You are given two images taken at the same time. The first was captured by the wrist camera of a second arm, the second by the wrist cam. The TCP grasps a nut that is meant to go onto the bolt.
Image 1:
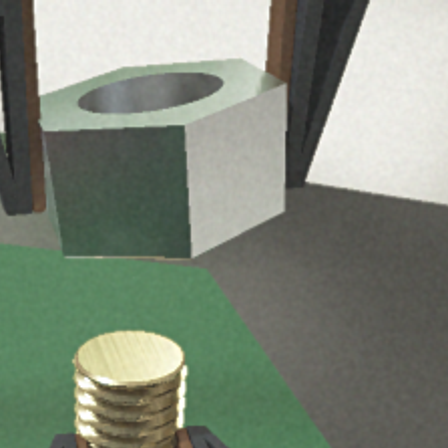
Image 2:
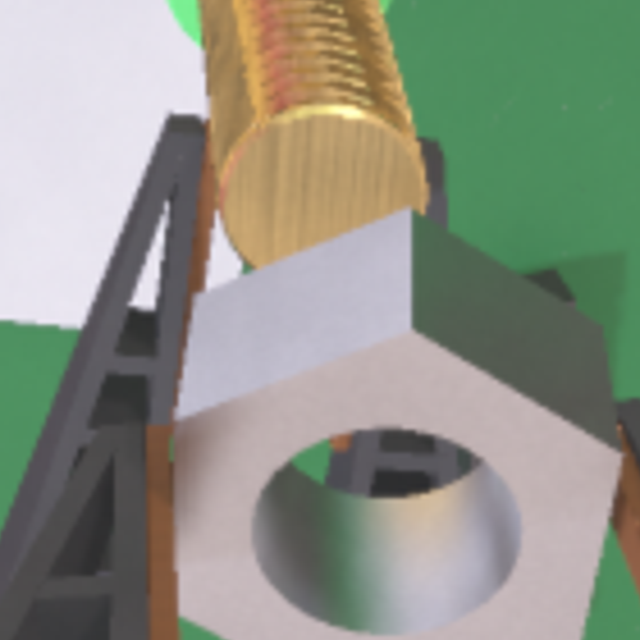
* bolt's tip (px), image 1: [129, 355]
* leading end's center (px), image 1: [159, 213]
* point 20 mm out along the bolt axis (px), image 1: [132, 242]
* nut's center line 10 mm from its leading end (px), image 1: [153, 144]
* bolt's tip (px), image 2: [323, 204]
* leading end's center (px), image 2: [386, 403]
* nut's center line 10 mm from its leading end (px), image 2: [386, 478]
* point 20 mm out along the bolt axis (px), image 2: [345, 326]
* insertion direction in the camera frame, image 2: [-0.05, -0.63, 0.77]
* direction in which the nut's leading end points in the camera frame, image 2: [0.07, -0.63, 0.77]
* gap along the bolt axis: 25 mm
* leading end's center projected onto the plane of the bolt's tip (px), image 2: [354, 241]
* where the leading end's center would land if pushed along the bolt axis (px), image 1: [153, 364]

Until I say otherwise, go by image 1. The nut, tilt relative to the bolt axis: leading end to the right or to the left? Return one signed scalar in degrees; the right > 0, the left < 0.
7

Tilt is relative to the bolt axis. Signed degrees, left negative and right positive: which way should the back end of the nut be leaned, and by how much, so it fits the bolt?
+7°

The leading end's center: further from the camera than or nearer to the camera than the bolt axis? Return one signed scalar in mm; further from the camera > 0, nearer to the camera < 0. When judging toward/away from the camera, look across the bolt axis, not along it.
-3

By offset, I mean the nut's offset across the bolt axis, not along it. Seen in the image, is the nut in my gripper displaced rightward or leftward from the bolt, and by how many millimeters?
Rightward, 4 mm

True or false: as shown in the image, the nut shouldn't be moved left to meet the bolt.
False

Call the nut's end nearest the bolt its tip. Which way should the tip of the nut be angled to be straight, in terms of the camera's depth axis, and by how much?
Toward the camera, 2°
